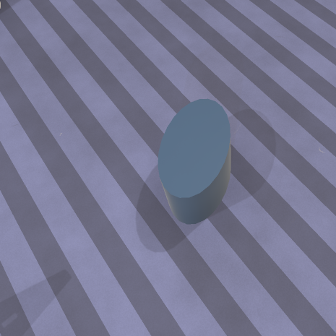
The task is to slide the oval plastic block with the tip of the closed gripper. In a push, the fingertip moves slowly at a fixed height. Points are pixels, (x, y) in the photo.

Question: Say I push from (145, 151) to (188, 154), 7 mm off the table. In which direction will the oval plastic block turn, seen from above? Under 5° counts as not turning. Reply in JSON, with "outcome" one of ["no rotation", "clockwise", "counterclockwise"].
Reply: {"outcome": "clockwise"}

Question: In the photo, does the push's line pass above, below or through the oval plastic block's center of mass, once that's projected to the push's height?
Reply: Above it

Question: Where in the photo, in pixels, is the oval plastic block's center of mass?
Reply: (197, 160)

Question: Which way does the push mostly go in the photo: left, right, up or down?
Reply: right
